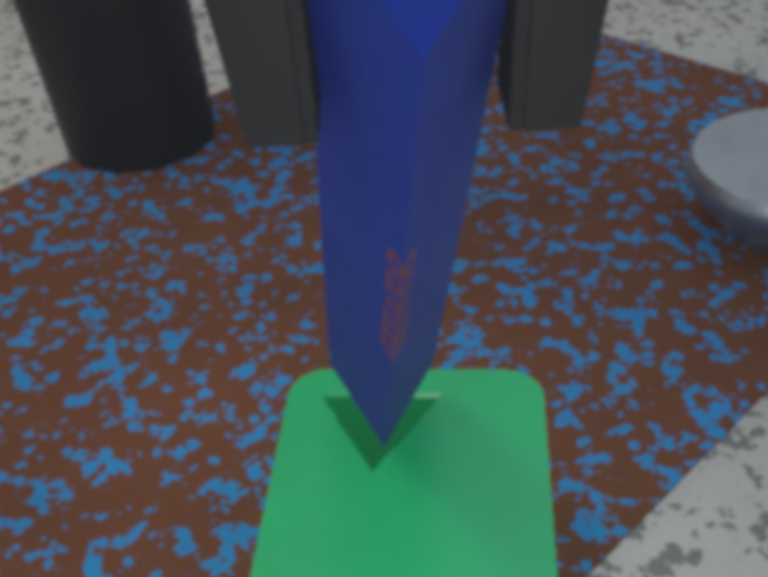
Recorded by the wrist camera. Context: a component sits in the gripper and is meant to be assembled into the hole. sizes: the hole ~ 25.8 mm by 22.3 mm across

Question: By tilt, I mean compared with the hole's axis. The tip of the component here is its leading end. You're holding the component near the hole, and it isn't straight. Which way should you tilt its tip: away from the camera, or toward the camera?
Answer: toward

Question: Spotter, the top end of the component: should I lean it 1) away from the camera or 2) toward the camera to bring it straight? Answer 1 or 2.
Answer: 1

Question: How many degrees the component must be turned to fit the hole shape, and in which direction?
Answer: 6° clockwise

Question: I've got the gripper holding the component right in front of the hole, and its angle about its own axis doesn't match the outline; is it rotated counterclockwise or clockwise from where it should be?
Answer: It's rotated 6° counterclockwise from where it should be.

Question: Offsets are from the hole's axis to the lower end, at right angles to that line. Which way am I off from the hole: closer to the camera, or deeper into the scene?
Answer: Deeper into the scene.

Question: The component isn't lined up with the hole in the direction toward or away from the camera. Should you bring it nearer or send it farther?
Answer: Nearer

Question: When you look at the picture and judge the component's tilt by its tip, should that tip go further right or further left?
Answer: The tip should go further right.

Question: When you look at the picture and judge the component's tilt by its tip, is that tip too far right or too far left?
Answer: The tip is too far left.

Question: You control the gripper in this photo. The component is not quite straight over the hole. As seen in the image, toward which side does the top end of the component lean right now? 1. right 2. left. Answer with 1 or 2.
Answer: 1

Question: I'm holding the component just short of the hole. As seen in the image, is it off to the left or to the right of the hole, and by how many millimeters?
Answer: To the right, 1.5 mm

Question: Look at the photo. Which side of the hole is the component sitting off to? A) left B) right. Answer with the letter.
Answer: B

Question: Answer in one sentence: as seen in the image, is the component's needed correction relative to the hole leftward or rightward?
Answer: Its needed correction is leftward.
